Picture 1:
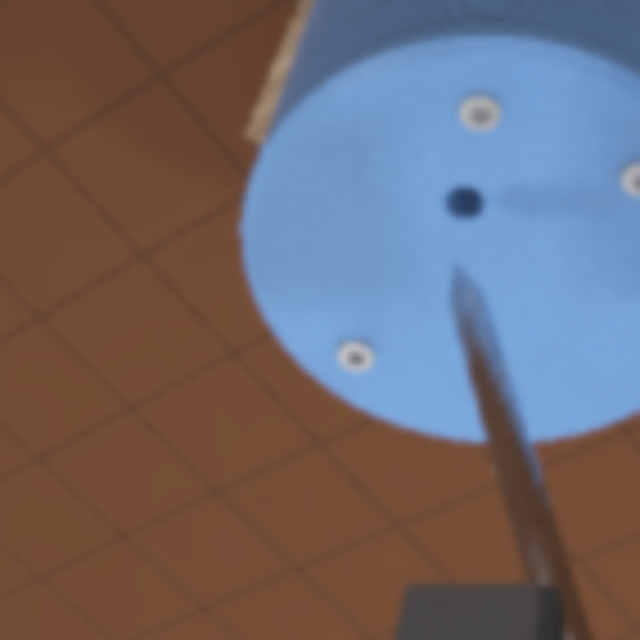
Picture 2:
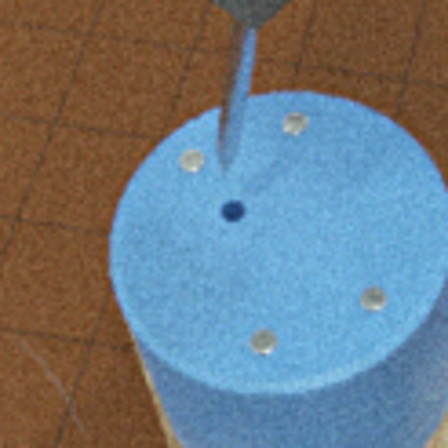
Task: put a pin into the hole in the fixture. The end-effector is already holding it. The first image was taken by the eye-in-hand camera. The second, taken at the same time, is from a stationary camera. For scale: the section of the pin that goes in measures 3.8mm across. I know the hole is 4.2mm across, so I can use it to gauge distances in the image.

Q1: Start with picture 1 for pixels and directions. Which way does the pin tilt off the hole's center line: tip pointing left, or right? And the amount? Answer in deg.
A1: 15° left
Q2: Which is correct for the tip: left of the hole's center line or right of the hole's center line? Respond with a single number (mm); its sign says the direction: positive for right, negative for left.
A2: 0.1
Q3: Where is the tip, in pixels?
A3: (456, 265)
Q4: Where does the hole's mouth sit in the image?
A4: (464, 203)
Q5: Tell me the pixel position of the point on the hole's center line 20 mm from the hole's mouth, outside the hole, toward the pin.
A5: (447, 326)
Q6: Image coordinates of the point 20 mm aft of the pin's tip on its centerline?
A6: (498, 407)
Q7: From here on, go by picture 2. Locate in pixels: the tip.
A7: (223, 174)
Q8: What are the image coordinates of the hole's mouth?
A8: (233, 210)
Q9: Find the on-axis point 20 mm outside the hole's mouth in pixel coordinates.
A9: (215, 143)
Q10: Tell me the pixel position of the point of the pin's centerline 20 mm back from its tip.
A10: (236, 85)
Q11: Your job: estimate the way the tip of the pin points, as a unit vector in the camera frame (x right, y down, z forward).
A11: [-0.19, 0.70, 0.69]
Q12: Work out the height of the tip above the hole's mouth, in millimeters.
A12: 10.8
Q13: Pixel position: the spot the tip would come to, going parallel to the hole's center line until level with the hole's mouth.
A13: (233, 210)
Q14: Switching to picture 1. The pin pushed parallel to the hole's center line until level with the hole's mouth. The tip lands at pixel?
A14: (465, 202)
